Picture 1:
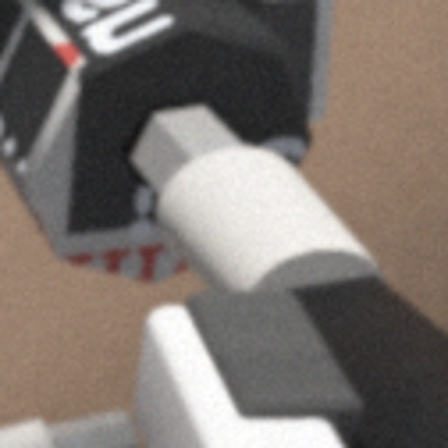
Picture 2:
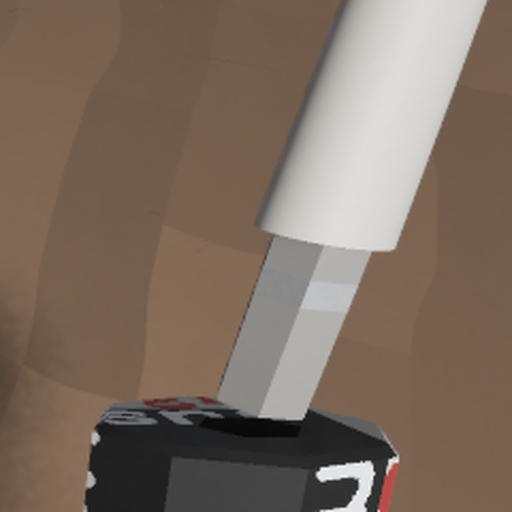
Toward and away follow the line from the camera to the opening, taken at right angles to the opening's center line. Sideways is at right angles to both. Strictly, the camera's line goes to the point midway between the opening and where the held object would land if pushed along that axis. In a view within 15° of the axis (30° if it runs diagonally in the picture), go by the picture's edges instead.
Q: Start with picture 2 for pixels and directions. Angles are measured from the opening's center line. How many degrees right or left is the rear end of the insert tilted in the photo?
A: 10.2° right.

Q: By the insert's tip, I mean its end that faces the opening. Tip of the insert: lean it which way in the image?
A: Right

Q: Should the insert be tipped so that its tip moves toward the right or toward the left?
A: Its tip should move toward the right.

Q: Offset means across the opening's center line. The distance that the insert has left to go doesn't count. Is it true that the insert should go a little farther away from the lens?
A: Yes

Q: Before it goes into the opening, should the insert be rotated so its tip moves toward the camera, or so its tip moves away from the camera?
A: It should be rotated so its tip moves toward the camera.

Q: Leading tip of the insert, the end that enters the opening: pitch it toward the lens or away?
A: Toward the lens
